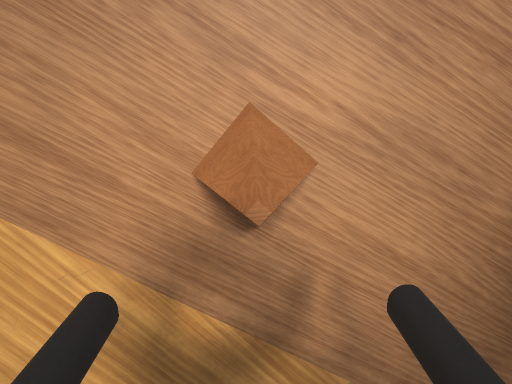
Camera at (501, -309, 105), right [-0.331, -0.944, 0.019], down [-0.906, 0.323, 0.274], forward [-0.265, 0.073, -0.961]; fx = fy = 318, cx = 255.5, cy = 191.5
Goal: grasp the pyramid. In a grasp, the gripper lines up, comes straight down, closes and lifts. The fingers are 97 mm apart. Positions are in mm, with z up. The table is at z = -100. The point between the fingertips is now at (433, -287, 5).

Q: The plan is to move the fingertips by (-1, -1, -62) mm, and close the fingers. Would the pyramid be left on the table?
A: Yes

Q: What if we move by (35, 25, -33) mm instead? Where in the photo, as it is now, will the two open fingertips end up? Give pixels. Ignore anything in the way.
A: (61, 214) and (283, 209)

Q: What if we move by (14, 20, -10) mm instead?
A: (65, 279) and (317, 273)

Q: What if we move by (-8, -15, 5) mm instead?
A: (162, 324) and (439, 317)

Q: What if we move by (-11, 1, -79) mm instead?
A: (177, 243) and (335, 239)
